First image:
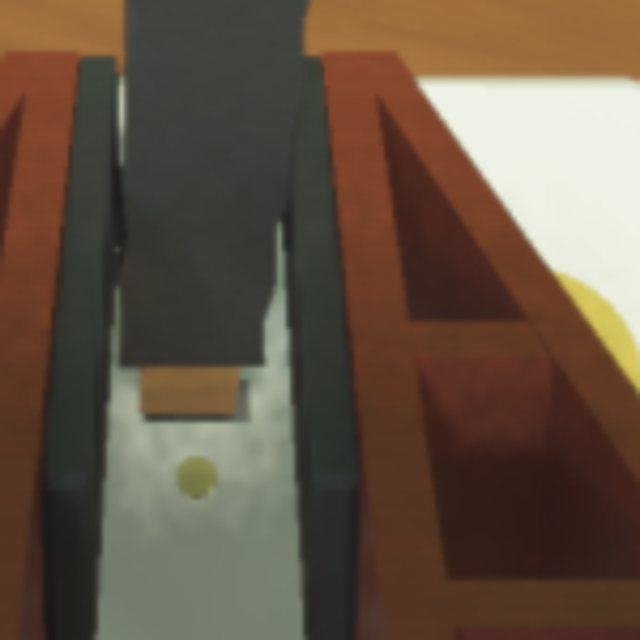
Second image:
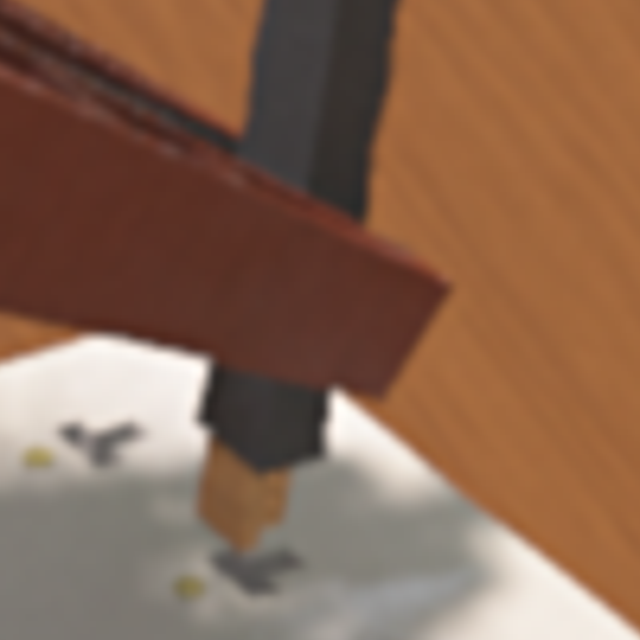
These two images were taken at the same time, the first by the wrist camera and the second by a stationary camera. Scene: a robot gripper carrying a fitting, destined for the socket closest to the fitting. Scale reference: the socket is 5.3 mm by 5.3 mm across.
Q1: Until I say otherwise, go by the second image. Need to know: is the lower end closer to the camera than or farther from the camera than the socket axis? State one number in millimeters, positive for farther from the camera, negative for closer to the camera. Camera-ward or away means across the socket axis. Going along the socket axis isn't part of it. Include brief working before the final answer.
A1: The second image: lower end at [246, 526], socket at [262, 567]
The first image: lower end at [185, 370], socket at [196, 371]
Let g be the gap along the axis, d the offset away from the second image's camera, and s the offset to the right in the second image
s ≈ -1.2 mm
In the second image it looks 2.4 mm out along the axis: 0.84 g + 0.55 d = 2.4
In the first image it looks -0.5 mm across the axis (right is positive): -0.78 d + 0.62 s = -0.5
Solving: g = 3.1 mm, d = -0.3 mm
Final answer: -0.3

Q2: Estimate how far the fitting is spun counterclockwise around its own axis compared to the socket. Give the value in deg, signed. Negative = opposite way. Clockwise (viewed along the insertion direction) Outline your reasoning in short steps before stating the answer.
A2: Across its lower end, its midline runs from [216, 535] to [275, 517]
Matched to the socket, that would run from [215, 534] to [276, 517]
So it's rolled about 2° counterclockwise
Final answer: 2

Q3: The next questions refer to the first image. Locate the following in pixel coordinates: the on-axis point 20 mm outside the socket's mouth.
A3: [197, 200]

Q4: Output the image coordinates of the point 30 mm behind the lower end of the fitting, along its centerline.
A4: [210, 56]

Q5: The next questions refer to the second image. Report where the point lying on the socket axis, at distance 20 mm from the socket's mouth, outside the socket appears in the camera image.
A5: [289, 288]

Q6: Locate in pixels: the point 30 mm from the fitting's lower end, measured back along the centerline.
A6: [314, 103]

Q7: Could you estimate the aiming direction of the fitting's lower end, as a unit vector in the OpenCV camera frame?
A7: [-0.13, 0.84, 0.52]

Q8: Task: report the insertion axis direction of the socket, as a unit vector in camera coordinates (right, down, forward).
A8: [-0.07, 0.85, 0.52]

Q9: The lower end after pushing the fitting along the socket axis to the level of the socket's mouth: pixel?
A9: [242, 567]

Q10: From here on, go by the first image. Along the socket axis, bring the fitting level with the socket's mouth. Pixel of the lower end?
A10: [185, 393]
